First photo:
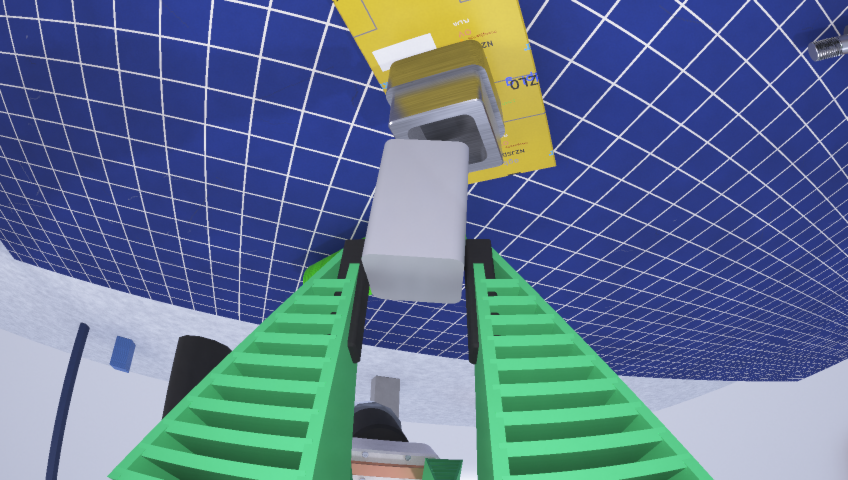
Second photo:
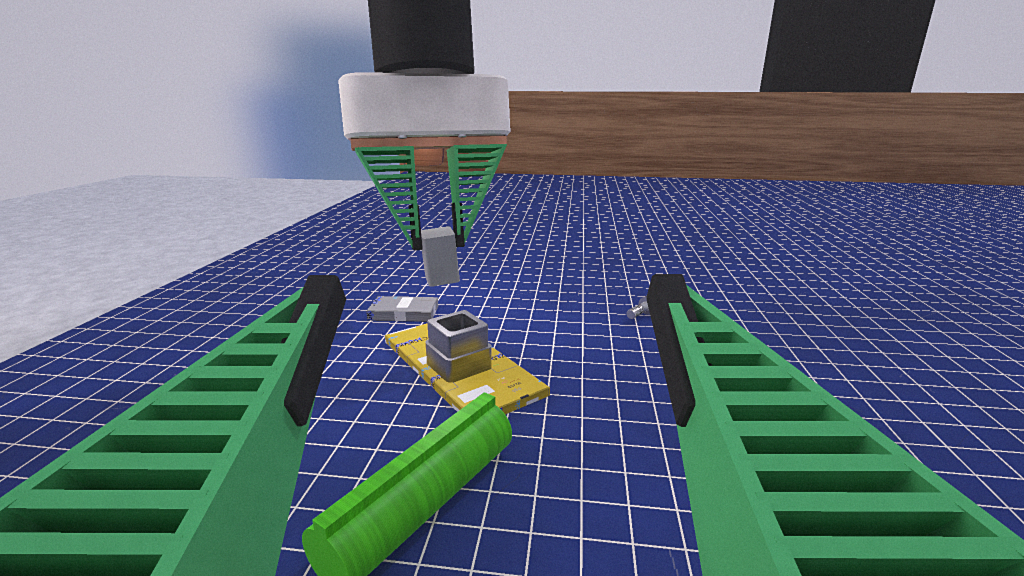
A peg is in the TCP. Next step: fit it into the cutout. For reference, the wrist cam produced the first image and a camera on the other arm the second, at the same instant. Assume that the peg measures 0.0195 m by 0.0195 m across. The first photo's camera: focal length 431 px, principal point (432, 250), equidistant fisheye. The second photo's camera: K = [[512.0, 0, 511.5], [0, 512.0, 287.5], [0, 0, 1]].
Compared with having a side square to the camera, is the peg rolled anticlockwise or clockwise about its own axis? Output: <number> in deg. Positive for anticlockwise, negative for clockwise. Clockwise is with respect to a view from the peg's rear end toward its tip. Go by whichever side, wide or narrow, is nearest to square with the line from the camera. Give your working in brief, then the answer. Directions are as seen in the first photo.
Across its tip, its midline runs from (387, 167) to (467, 171)
Square to the camera, that would run from (387, 164) to (467, 174)
So it's rolled about 6° anticlockwise
Answer: +6
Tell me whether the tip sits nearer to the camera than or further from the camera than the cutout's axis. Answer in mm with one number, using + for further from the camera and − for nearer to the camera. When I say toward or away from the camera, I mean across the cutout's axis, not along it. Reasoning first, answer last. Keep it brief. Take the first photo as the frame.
The first photo: tip at (427, 169), cutout at (448, 145)
The second photo: tip at (442, 278), cutout at (457, 322)
Let g be the gap along the axis, d the offset away from the first photo's camera, and s the offset to the right in the first photo
s ≈ -5.7 mm
In the first photo it looks 5.7 mm out along the axis: 0.69 g + 0.72 d + 0.02 s = 5.7
In the second photo it looks 27.7 mm out along the axis: 0.9 g - 0.42 d + 0.07 s = 27.7
Solving: g = 24.2 mm, d = -15.1 mm
Answer: -15.1
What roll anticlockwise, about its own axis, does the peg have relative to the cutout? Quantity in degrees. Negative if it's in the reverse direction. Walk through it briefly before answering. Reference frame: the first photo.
Across its tip, its midline runs from (387, 167) to (467, 171)
Matched to the cutout, that would run from (390, 176) to (466, 162)
So it's rolled about 19° clockwise
Answer: -19
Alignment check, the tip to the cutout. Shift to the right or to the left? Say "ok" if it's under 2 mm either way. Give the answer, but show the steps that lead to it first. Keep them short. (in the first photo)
Tip at (427, 169), cutout at (448, 145)
Gap along the axis ≈ 24.2 mm
Pushed straight in, it lands at (428, 107)
Its miss has a component of 19.7 px to the left
Scale that way ≈ 3.43 px/mm
Offset = 19.7 / 3.43 = 5.7 mm
Answer: Right
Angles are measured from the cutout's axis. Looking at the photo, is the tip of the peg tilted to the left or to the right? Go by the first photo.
To the right.
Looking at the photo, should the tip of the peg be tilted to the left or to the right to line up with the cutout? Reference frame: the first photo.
To the left.
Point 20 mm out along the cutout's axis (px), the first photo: (449, 195)
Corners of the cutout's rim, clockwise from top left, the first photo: (404, 129), (471, 112), (489, 160), (428, 173)
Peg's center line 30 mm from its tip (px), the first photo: (414, 278)
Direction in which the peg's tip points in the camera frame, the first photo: [0.08, -0.85, 0.52]
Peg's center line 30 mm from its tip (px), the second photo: (436, 233)
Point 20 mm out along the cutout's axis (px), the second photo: (456, 292)
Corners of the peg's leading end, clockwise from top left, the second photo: (424, 276), (454, 271), (460, 281), (429, 287)
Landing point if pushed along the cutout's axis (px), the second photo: (444, 313)
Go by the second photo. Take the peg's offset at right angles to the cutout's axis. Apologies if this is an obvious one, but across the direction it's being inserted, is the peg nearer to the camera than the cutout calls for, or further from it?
further
